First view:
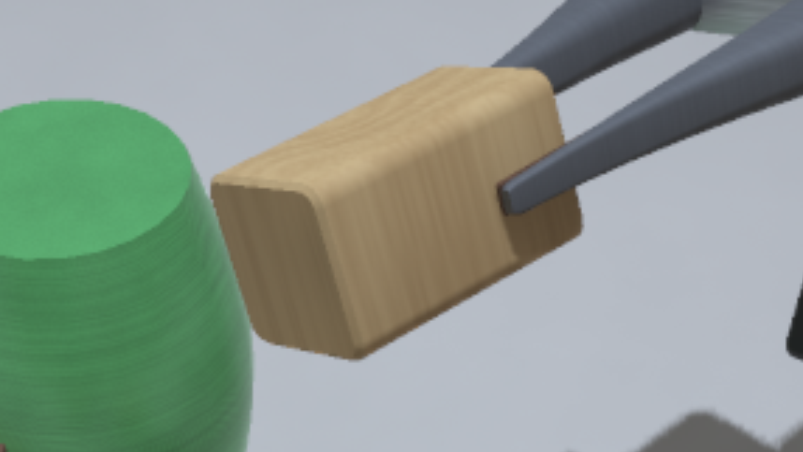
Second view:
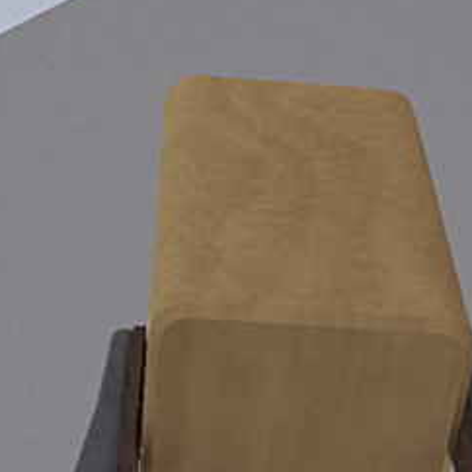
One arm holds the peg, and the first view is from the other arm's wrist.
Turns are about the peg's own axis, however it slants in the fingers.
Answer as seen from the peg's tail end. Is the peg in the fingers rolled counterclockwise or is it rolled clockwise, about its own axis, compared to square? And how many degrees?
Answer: 5° clockwise
